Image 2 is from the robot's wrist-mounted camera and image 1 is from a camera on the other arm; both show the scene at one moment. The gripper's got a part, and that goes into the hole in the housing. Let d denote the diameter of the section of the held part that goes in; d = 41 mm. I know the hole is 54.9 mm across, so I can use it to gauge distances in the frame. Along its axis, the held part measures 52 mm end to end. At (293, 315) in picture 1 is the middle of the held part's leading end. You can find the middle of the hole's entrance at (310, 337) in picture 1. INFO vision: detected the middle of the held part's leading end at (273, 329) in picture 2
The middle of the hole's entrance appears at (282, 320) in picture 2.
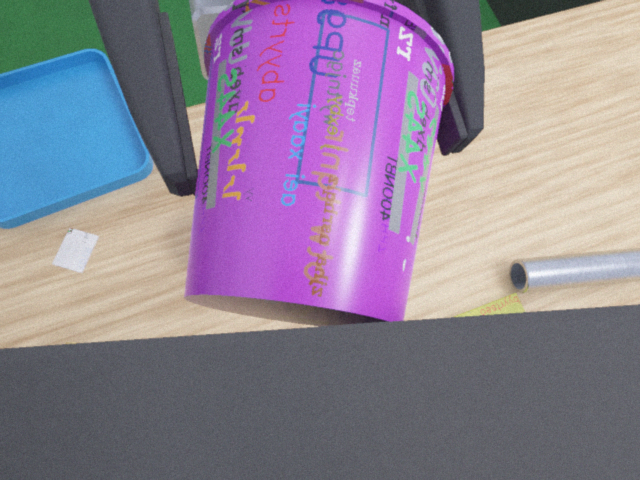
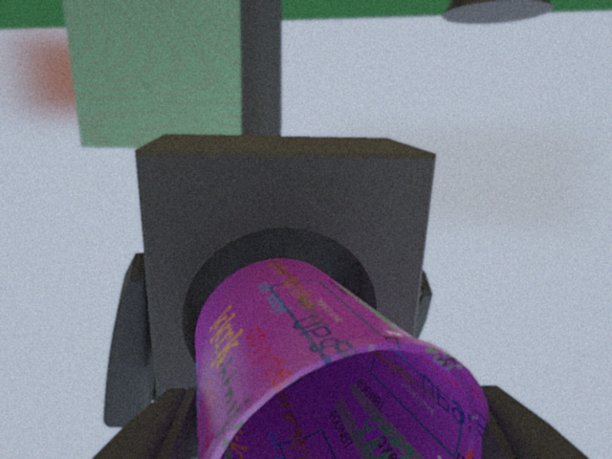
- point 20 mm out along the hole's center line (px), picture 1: (303, 235)
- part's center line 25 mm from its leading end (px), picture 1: (311, 193)
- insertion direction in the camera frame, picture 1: [0.07, 0.97, -0.24]
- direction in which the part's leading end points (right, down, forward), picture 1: [-0.13, 0.96, -0.26]
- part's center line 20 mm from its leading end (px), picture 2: (296, 372)
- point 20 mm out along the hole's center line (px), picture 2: (289, 362)
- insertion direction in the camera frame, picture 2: [-0.13, -0.30, 0.94]
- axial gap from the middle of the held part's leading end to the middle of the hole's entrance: 4.3 mm
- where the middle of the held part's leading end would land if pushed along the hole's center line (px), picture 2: (272, 321)
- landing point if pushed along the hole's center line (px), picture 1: (295, 338)
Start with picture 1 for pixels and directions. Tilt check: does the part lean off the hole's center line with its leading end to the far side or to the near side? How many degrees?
1 degree to the near side
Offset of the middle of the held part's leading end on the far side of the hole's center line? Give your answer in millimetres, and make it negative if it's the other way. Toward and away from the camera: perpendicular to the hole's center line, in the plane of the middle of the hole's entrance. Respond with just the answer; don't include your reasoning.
-0.3
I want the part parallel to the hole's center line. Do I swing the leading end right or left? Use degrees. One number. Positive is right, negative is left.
12
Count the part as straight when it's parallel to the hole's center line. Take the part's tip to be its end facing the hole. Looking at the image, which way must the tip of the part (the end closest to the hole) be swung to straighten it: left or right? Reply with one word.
right
